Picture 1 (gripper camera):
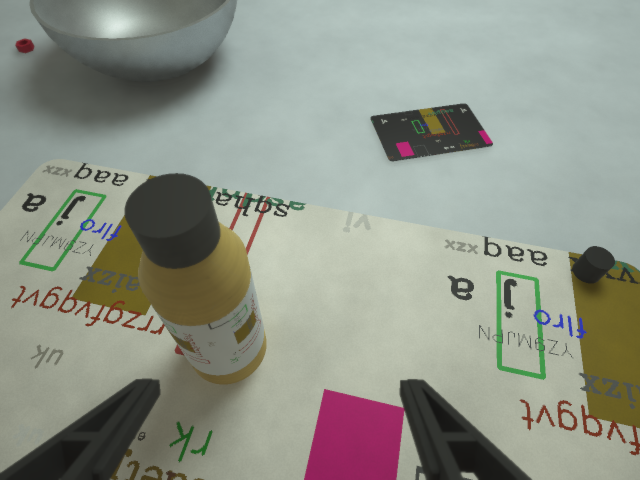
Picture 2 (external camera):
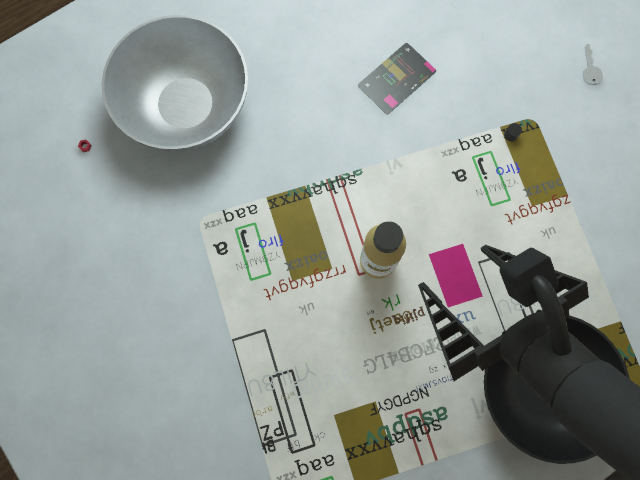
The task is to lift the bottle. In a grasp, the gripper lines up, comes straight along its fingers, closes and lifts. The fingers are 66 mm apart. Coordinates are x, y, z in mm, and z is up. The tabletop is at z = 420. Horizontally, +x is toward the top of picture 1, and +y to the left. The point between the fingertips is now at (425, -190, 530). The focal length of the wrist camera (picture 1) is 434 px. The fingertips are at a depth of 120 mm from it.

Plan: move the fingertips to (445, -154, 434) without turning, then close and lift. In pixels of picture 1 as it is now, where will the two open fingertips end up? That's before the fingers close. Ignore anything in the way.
(151, 406) and (288, 406)

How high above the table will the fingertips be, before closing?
14 mm

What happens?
The fingers miss it, and close on air.

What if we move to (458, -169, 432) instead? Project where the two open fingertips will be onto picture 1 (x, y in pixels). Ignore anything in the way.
(189, 379) and (319, 379)

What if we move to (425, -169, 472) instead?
(149, 433) and (320, 433)
